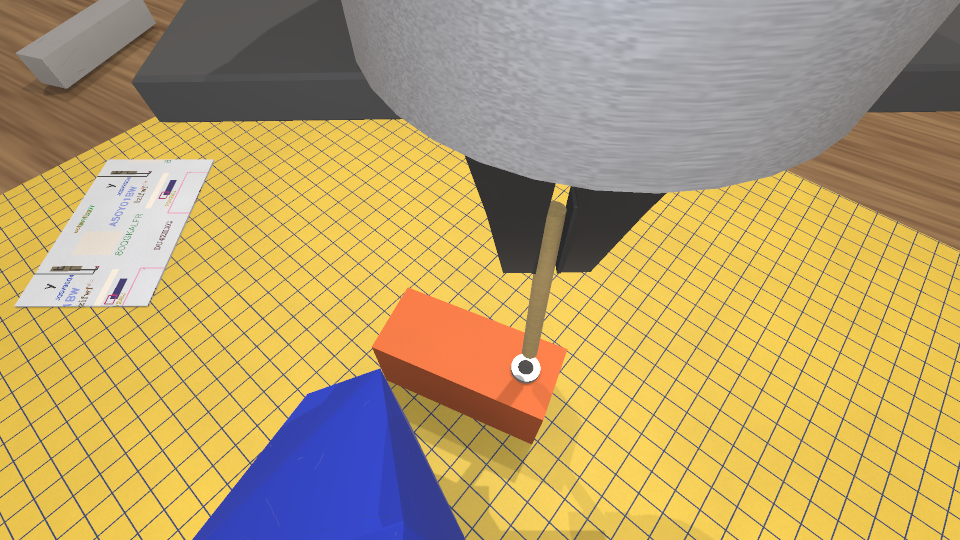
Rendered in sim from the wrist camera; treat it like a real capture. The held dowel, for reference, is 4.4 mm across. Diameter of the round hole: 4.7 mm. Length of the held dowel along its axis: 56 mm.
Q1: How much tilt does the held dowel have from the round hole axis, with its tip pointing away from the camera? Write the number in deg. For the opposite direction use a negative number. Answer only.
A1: -4

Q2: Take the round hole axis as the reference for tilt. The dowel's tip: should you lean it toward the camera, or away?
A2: away

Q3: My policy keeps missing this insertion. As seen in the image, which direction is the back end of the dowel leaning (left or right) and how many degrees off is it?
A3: Left, 2 degrees

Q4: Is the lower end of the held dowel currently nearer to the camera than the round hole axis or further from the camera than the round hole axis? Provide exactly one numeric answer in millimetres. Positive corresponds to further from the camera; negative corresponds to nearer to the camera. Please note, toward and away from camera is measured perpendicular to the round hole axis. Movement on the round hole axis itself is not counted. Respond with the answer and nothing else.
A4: 0.0
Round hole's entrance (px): (525, 367)
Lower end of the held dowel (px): (529, 351)
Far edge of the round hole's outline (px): (527, 360)
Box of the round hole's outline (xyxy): [518, 360, 533, 374]
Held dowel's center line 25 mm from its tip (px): (538, 302)
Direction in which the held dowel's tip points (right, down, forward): [0.01, 0.63, 0.78]
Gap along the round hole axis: 11.8 mm
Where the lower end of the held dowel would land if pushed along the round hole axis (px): (525, 367)
